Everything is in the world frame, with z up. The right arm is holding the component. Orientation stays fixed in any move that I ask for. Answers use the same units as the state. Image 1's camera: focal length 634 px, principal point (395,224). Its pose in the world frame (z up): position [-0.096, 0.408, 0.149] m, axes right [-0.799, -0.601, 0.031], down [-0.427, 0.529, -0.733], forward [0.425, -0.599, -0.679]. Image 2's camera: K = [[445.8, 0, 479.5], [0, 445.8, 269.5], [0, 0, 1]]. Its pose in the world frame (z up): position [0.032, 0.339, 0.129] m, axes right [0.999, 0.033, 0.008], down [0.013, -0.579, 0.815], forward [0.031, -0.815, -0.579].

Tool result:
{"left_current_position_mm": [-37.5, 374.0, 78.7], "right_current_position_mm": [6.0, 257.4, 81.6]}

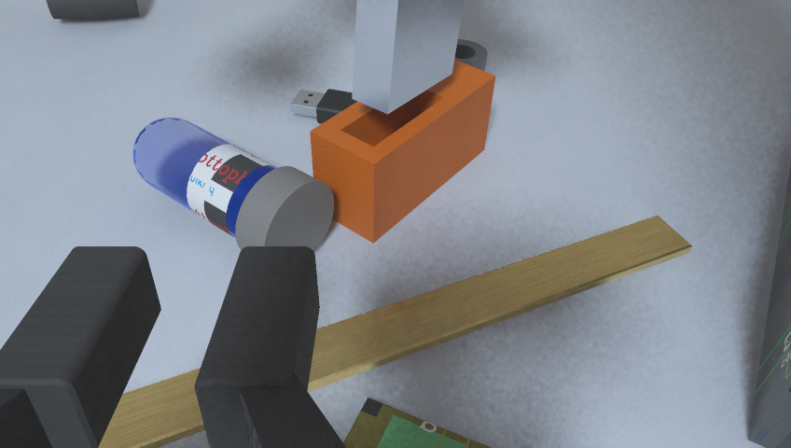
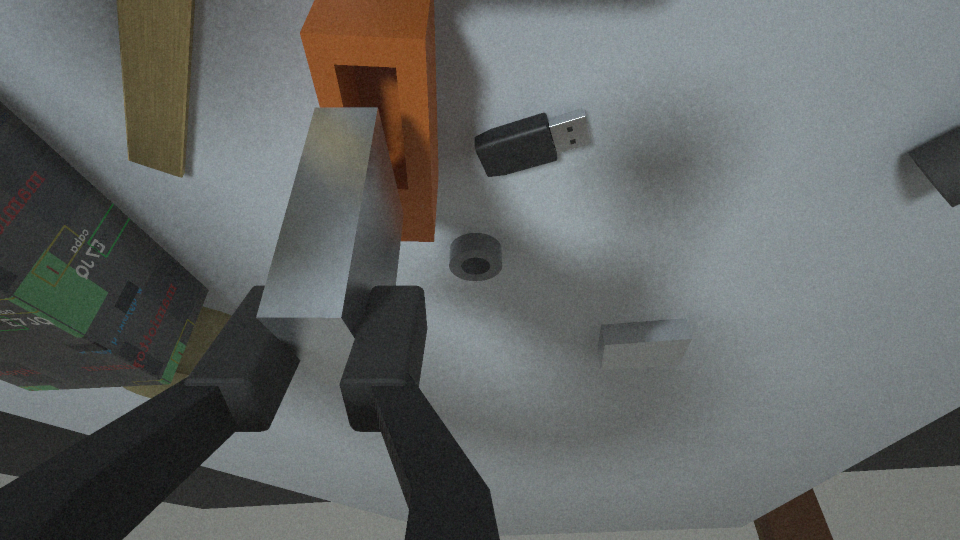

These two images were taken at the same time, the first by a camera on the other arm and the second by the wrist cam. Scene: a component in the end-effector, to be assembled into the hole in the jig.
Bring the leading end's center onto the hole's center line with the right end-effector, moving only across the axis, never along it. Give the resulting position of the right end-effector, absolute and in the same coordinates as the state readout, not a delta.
[7.8, 260.0, 81.6]
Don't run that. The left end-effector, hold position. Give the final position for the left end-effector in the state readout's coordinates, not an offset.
[-37.5, 374.0, 78.7]
